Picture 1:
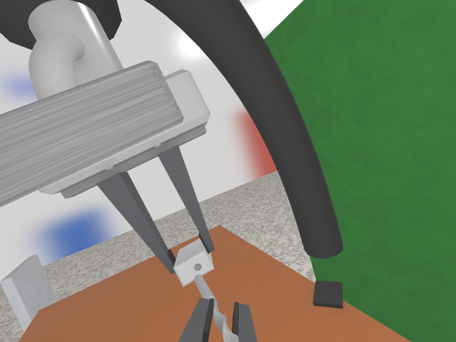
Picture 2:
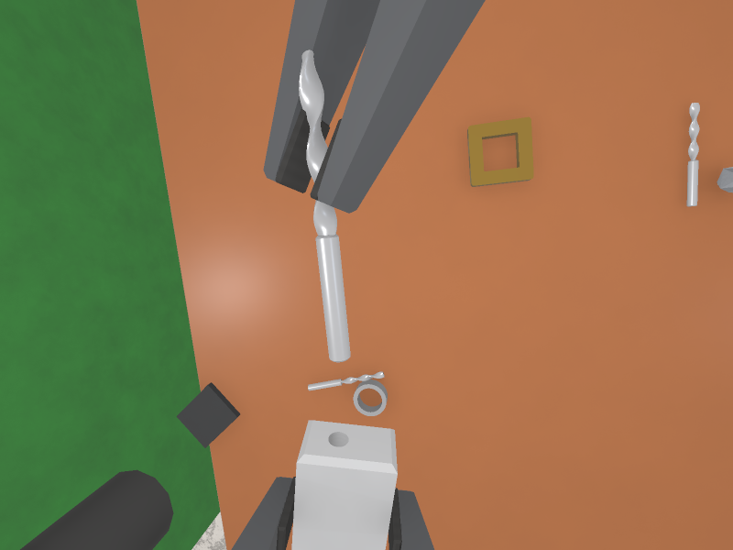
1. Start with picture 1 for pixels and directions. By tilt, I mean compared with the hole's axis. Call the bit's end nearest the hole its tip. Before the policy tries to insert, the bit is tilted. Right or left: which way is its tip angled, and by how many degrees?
Left, 12 degrees

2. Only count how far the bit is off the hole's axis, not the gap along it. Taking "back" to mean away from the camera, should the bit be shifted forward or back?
back

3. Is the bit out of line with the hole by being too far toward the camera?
Yes

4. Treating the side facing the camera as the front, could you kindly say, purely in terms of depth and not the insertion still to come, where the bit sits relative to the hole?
In front of it
